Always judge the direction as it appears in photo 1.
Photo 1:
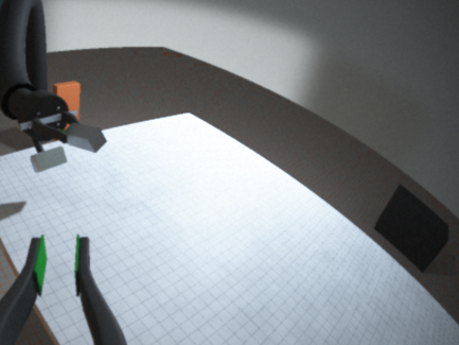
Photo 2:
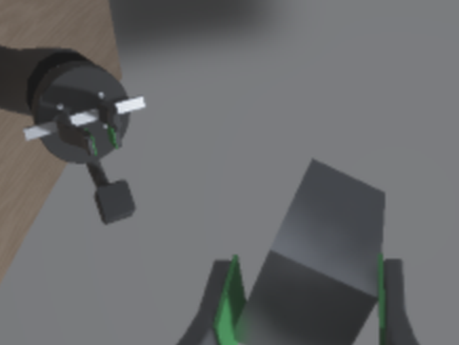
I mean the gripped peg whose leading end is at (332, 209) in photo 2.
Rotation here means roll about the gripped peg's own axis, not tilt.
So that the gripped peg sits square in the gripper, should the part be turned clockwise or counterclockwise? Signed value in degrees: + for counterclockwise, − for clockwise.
-27
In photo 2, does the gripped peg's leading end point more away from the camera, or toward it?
Away
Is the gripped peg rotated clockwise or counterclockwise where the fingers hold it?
Counterclockwise
